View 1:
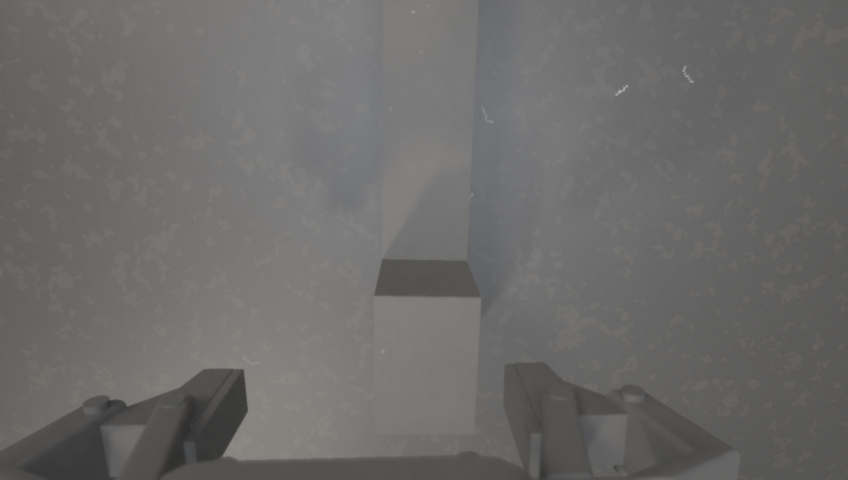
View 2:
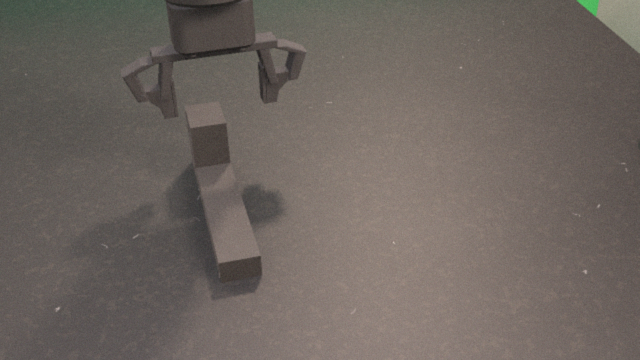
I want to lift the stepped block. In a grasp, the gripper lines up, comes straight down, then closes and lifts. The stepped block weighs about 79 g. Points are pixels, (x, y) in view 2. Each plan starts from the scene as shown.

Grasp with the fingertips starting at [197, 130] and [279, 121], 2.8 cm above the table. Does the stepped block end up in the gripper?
No.

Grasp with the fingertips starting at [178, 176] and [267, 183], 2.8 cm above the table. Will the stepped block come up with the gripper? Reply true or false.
false

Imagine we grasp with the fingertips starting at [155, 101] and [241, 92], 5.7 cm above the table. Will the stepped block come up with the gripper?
No.

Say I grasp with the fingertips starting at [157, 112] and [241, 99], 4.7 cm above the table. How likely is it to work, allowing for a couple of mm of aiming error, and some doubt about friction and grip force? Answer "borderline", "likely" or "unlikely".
borderline
